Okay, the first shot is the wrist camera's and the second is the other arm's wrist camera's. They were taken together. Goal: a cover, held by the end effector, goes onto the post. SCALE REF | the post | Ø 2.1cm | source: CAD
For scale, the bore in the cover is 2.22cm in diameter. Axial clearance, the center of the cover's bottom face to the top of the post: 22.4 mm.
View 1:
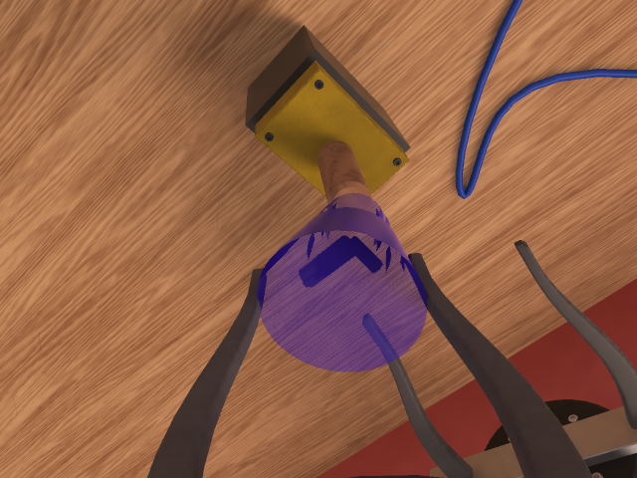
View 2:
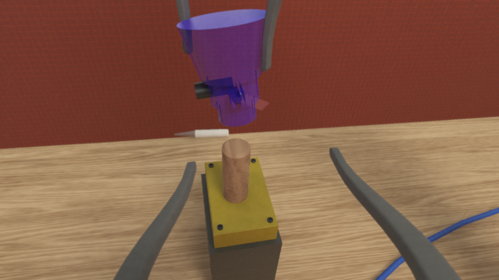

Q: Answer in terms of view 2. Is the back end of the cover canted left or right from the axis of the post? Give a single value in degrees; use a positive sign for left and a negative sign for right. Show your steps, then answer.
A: Leading end at (237, 117)
50 mm back along its center line: (227, 43)
If it were straight, that would be at (239, 49)
The difference has a component of 12.6 px left
At about 1.71 px/mm, that's 12.6 / 1.71 = 7.4 mm
Its back end leans asin(7.4 / 50) = 9° that way, so its leading end points right
=> 9
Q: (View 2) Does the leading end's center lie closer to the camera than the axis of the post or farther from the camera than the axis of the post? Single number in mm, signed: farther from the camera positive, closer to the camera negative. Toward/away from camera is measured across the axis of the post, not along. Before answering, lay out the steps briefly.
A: View 2: leading end at (237, 117), post at (236, 146)
View 1: leading end at (354, 219), post at (350, 203)
Let g be the gap along the axis, d the offset away from view 2's camera, and s the offset to the right in view 2
s ≈ 0.6 mm
In view 2 it looks 19.3 mm out along the axis: 0.73 g + 0.69 d = 19.3
In view 1 it looks 7.4 mm out along the axis: 0.5 g - 0.83 d - 0.25 s = 7.4
Solving: g = 22.3 mm, d = 4.4 mm
=> 4.4
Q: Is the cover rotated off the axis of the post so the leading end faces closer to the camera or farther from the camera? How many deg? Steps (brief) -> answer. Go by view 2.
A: If it were straight, the cover would be seen about 52° from end-on
It's seen about 64° from end-on
Its back end leans 64 - 52 = 12° farther from the camera, so its leading end points closer to the camera
=> 12 degrees closer
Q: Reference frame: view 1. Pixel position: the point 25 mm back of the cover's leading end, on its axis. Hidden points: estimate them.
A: (349, 247)
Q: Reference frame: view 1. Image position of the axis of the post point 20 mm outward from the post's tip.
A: (357, 224)
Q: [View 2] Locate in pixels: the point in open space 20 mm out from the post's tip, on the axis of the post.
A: (236, 124)
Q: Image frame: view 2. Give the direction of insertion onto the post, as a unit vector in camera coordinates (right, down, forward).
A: [-0.04, 0.74, 0.67]
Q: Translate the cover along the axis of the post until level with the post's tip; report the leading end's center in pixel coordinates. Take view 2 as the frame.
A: (237, 141)
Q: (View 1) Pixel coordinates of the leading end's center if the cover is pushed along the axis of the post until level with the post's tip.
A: (346, 195)
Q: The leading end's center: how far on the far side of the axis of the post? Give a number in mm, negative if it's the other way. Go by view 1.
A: -4.4
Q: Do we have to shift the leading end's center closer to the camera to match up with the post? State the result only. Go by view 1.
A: No
